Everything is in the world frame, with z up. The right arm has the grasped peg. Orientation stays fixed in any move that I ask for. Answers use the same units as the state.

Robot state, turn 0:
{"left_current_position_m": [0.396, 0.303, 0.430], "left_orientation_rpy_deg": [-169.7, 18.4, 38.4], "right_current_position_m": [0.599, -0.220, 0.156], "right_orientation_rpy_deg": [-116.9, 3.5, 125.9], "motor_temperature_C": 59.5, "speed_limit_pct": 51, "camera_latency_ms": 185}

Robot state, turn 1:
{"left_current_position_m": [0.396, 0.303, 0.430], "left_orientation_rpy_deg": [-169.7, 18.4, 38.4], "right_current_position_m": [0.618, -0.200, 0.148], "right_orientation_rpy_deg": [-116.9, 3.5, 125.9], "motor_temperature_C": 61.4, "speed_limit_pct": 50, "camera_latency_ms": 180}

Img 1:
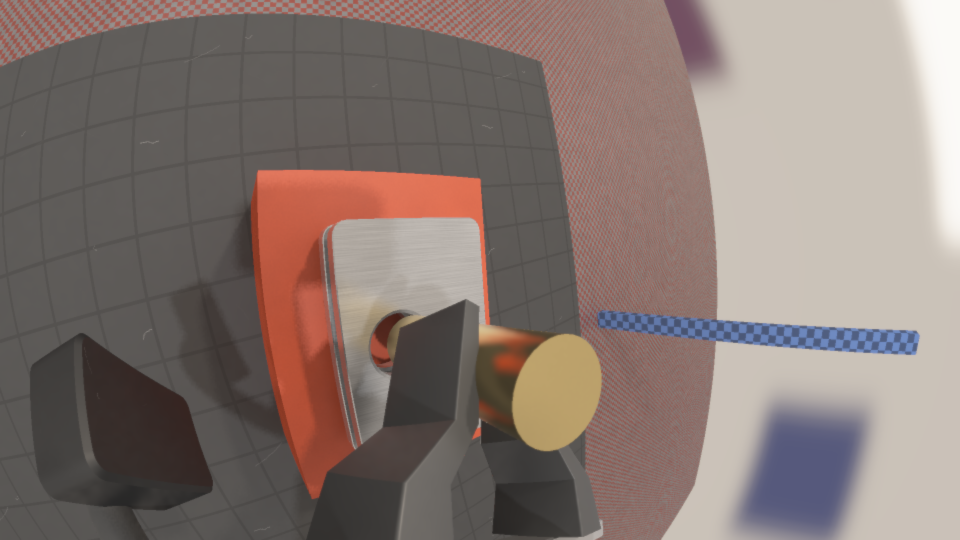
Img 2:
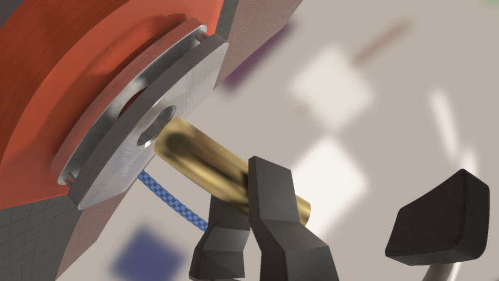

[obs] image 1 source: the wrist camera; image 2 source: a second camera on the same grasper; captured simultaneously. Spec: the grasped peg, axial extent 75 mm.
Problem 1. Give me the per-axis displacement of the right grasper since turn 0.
[0.019, 0.020, -0.008]

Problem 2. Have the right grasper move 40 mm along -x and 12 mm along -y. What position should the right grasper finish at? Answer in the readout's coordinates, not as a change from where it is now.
[0.578, -0.212, 0.148]
